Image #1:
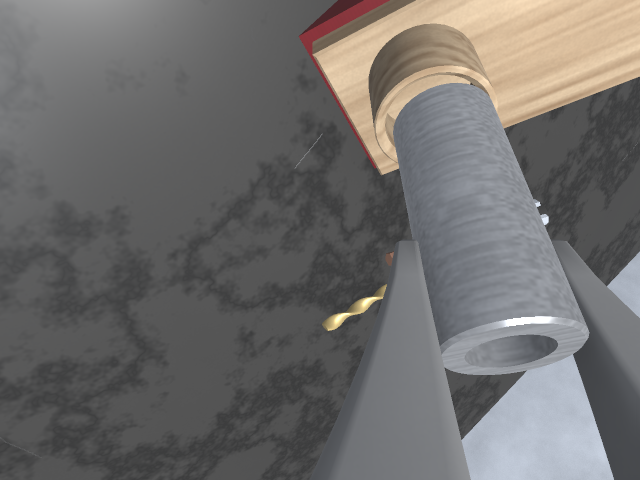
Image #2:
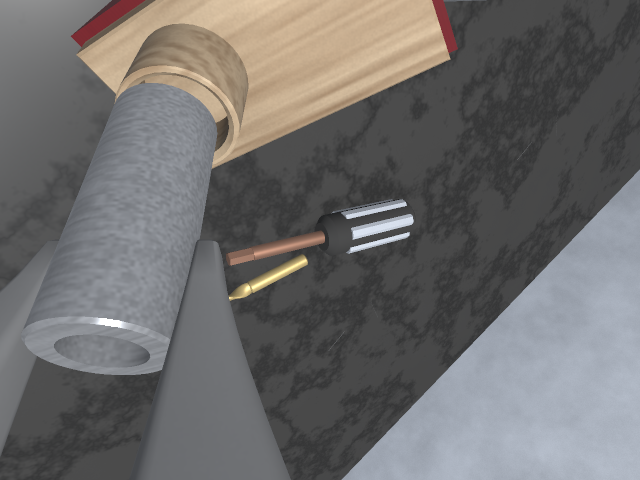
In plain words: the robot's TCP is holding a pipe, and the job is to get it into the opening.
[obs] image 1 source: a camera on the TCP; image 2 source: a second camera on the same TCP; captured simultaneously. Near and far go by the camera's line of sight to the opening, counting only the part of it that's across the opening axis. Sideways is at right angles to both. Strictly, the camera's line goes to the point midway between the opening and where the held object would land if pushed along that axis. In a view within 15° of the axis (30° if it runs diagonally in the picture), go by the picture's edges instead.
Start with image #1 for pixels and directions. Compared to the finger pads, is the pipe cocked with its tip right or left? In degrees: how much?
left, 2 deg

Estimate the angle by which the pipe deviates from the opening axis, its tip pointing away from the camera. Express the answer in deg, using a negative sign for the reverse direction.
-4

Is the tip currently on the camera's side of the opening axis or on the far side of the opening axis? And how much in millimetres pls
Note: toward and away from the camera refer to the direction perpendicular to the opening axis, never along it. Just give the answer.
camera's side, 4 mm

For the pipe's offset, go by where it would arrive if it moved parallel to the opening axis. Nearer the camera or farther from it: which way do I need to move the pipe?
Farther from it.

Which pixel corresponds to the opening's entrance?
(434, 123)

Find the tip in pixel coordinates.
(442, 126)

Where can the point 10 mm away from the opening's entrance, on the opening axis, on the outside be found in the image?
(442, 149)

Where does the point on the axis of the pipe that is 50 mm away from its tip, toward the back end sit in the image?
(503, 329)

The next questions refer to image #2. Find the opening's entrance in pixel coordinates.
(178, 123)

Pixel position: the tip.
(166, 126)

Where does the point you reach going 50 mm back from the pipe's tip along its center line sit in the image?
(110, 329)

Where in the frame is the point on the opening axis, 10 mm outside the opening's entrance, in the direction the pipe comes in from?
(169, 149)

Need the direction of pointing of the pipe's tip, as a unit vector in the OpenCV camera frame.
[-0.03, -0.81, 0.58]

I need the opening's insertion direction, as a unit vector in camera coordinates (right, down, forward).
[0.00, -0.77, 0.64]

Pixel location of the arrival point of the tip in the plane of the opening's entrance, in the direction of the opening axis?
(173, 109)

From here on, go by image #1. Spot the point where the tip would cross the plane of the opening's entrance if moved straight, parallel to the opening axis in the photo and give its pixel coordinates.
(437, 109)

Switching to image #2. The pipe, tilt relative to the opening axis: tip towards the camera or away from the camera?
towards
